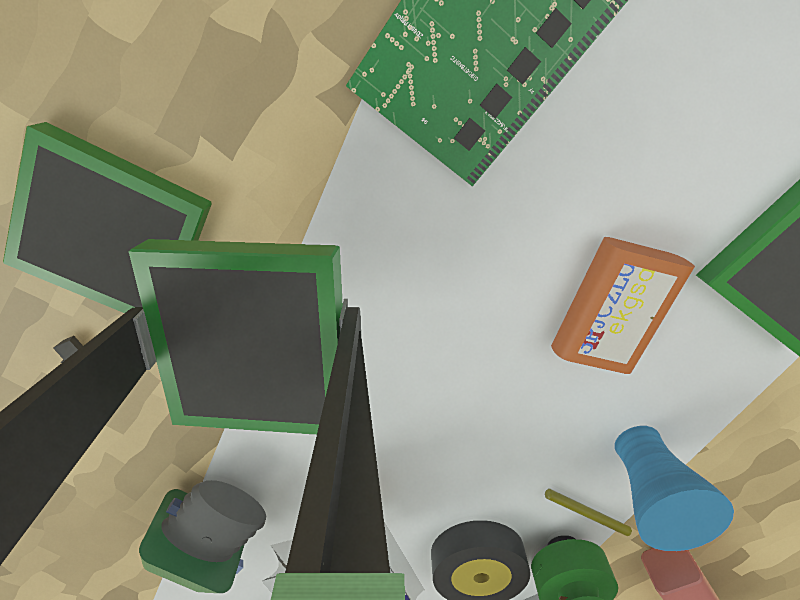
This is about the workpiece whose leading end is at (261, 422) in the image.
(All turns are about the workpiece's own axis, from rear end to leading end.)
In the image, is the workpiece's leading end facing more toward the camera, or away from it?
away

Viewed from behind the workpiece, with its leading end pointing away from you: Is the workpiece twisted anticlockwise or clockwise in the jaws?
clockwise
